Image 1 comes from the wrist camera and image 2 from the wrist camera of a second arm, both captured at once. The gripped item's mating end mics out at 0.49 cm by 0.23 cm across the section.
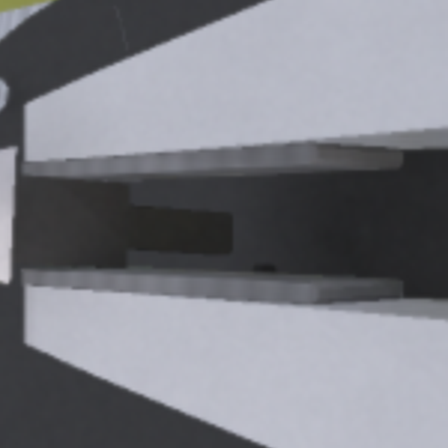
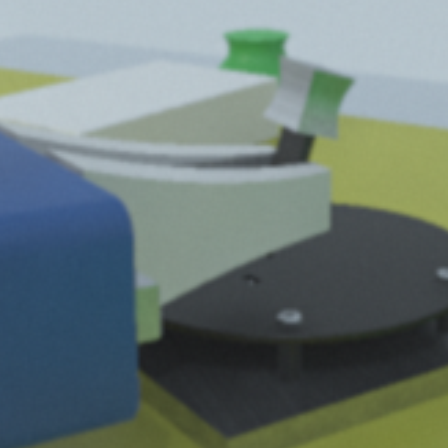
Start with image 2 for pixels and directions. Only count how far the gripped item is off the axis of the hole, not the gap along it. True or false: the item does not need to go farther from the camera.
False

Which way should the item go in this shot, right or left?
It should go left.

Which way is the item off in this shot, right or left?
It's off to the right.

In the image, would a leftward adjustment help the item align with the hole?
Yes

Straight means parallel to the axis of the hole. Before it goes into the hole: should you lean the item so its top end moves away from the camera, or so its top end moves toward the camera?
toward

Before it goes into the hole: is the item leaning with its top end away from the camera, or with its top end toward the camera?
away

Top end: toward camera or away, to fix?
toward

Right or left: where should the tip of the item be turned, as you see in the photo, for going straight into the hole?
right

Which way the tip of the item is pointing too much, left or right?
It points too much to the left.

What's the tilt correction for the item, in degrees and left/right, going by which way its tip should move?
16.9° right
